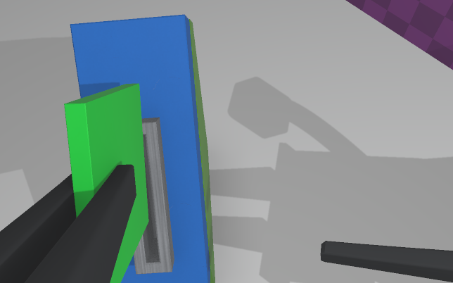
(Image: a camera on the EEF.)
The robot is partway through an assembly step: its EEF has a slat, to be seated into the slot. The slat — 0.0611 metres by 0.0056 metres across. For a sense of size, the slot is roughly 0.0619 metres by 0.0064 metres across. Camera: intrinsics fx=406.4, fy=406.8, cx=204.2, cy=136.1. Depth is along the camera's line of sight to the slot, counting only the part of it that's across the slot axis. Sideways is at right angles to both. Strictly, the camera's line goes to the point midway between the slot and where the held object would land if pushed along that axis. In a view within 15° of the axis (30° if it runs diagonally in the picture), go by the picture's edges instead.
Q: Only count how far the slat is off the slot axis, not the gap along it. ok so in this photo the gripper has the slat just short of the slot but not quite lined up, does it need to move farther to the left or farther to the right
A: farther to the right

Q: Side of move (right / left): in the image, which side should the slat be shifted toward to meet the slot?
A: Right

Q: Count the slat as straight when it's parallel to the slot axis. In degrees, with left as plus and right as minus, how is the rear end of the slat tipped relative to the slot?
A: +2°

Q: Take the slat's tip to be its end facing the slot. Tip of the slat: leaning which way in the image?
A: Right

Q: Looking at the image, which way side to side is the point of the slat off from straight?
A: Right

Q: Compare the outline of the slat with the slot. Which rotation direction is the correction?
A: Counterclockwise

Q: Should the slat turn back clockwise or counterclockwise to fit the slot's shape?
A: counterclockwise

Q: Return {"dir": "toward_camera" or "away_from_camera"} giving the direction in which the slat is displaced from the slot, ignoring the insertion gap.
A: {"dir": "toward_camera"}
